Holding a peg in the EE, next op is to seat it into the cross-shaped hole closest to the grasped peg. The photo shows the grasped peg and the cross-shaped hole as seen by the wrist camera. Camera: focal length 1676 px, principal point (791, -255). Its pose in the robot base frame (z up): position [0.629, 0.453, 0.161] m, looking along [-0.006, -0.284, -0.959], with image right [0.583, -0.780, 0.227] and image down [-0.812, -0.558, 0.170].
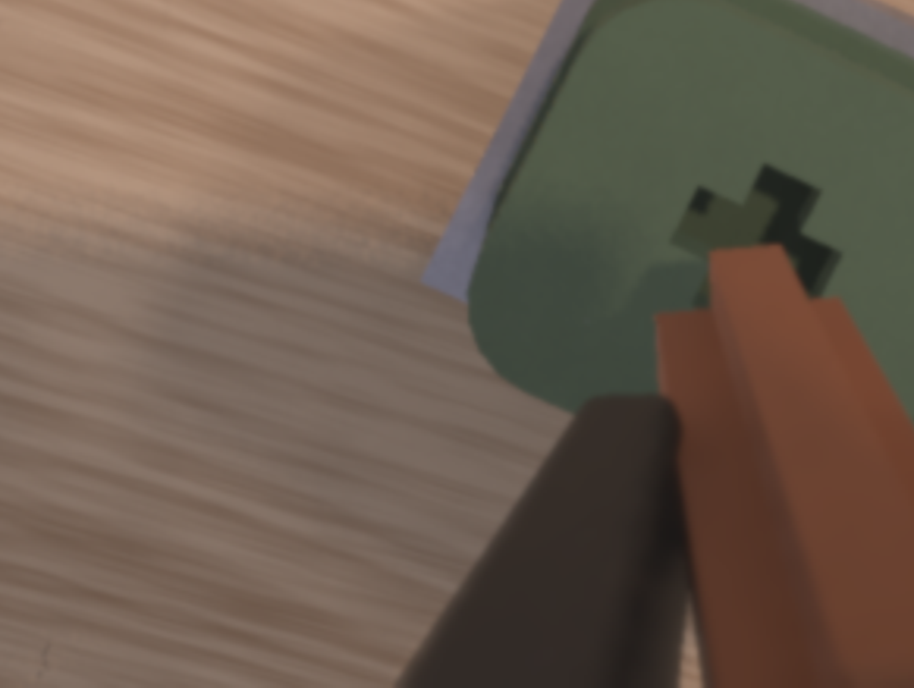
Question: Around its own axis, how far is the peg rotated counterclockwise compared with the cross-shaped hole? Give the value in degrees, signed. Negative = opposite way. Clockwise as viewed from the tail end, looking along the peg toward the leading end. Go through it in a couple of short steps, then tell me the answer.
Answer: Across its leading end, its midline runs from (663, 348) to (834, 332)
Matched to the cross-shaped hole, that would run from (672, 304) to (825, 375)
So it's rolled about 29° counterclockwise
So: 29
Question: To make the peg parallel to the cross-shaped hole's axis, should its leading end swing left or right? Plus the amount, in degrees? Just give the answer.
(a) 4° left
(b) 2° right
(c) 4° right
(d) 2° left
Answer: c
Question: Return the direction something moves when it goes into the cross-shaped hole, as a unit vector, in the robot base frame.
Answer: [0.03, -0.18, -0.98]
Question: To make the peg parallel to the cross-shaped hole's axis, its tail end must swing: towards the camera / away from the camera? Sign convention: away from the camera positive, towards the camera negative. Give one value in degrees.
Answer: 8
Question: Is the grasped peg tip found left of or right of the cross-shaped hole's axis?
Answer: Left
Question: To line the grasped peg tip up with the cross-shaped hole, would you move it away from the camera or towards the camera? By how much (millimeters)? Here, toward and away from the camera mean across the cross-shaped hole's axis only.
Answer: Away, 1.2 mm
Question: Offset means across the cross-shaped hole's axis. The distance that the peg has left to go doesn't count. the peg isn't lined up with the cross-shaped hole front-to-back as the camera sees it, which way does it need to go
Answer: back, away from the camera
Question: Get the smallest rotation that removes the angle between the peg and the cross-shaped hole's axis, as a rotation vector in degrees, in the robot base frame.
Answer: [2, -9, 2]
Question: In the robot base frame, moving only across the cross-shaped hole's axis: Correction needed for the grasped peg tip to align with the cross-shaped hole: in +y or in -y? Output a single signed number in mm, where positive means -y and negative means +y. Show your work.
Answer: Move right ≈ 1.4 mm, along [0.66, -0.73, 0.16]
Move away from the camera ≈ 1.2 mm, along [-0.75, -0.65, 0.10]
y: 1.4 × -0.73 + 1.2 × -0.65 = -1.8 mm
So: 1.8
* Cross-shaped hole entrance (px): (756, 248)
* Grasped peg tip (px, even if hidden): (749, 340)
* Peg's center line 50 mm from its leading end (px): (852, 639)
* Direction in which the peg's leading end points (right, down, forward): [-0.12, 0.06, 0.99]
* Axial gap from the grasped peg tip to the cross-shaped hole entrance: 21.0 mm
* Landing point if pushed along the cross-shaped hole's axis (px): (740, 236)
